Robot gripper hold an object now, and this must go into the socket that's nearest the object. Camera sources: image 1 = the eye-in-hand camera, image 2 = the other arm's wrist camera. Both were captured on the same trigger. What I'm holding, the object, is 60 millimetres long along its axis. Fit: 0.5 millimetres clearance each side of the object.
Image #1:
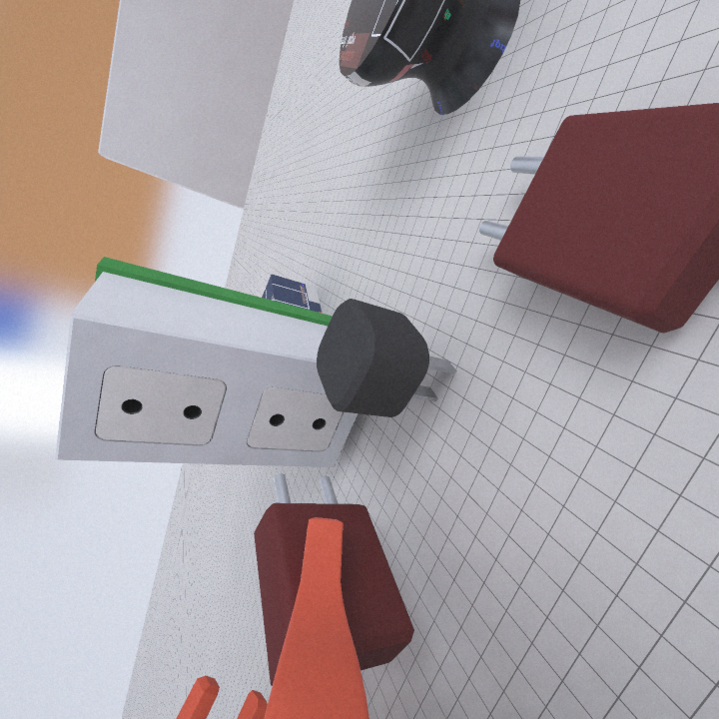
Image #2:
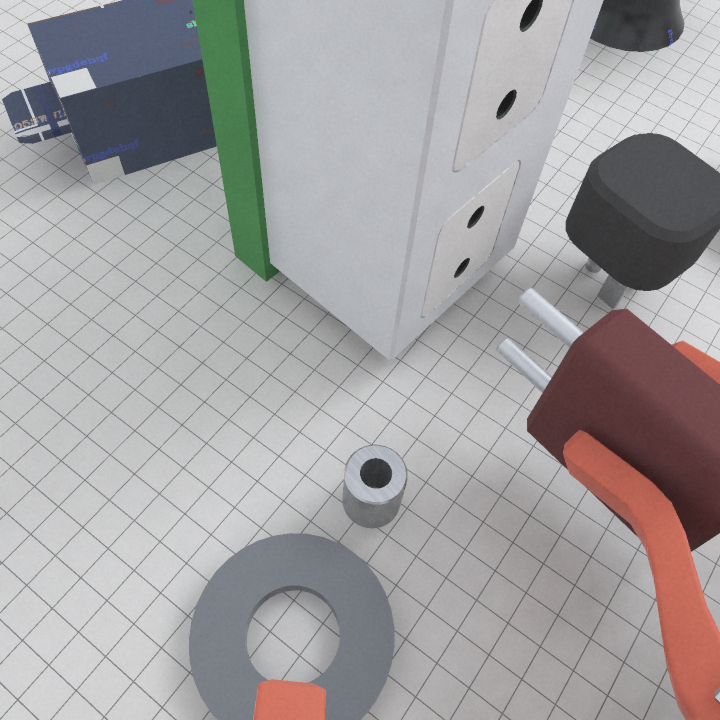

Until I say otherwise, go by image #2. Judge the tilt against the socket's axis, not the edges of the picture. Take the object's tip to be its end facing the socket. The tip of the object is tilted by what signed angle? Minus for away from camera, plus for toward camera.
-4°
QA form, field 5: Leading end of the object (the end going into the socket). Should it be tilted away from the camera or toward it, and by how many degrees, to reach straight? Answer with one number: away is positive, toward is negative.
-4°
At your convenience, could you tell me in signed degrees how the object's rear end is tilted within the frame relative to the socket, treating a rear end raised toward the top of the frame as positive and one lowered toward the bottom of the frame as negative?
-5°
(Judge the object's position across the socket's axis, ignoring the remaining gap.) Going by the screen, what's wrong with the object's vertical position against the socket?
It's low
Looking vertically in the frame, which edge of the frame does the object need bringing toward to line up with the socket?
The top edge
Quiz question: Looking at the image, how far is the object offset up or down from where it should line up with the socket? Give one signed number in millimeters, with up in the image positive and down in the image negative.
-8.3 mm
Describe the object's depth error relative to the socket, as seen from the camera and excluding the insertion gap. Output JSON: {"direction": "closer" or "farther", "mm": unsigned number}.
{"direction": "closer", "mm": 6.4}
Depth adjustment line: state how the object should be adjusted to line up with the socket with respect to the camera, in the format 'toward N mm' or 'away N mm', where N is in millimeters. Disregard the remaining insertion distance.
away 6.4 mm
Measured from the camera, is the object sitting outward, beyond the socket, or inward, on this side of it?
Inward
